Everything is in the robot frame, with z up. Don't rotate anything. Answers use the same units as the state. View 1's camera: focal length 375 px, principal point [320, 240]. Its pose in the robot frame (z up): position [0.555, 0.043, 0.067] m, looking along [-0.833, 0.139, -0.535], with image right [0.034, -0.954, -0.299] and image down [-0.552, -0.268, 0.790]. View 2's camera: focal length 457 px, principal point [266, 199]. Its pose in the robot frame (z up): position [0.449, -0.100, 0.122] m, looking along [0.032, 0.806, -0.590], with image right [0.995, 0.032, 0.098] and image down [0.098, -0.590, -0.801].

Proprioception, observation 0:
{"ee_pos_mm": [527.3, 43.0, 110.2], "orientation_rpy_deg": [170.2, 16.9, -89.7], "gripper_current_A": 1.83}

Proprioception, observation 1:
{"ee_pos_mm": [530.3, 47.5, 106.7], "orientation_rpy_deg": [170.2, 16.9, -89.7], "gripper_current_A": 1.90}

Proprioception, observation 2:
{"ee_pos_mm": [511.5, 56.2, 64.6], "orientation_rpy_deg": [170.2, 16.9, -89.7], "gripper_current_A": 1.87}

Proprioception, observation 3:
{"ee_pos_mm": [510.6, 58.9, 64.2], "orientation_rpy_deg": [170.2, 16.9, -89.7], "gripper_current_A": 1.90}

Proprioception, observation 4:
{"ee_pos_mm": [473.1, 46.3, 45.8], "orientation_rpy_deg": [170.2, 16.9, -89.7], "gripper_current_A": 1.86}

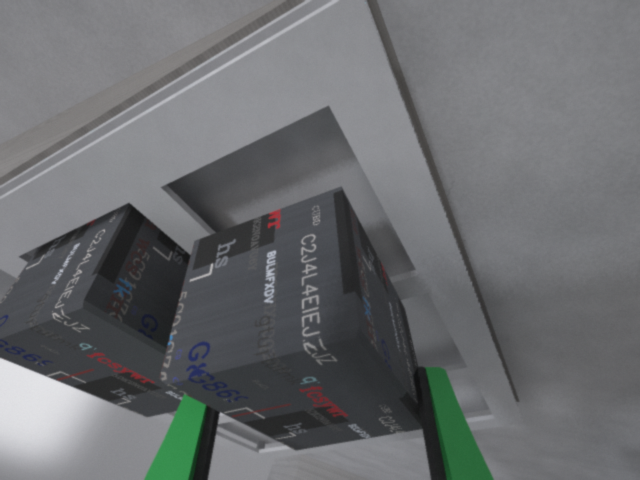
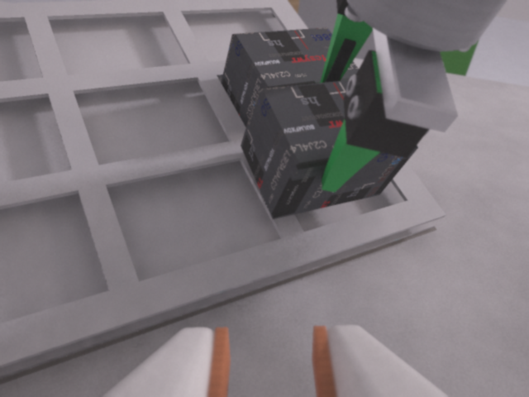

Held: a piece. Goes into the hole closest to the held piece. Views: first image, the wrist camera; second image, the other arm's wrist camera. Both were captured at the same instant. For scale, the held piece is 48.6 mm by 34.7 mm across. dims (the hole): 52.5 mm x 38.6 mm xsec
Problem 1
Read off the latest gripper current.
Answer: 1.86 A
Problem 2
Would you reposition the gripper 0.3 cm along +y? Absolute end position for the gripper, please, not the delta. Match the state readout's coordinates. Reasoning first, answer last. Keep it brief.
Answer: Now at [473.1, 46.3, 45.8]
Move by [0.0, 3.0, 0.0]
x: 473.1 + 0.0 = 473.1
y: 46.3 + 3.0 = 49.3
z: 45.8 + 0.0 = 45.8
Answer: [473.1, 49.3, 45.8]
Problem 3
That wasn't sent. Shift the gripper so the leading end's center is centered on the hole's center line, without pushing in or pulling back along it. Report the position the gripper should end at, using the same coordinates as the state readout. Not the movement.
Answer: [484.8, 48.9, 44.5]
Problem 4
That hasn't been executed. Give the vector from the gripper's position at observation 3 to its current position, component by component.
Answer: [-37.5, -12.6, -18.4]
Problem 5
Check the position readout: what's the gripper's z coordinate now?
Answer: 45.8
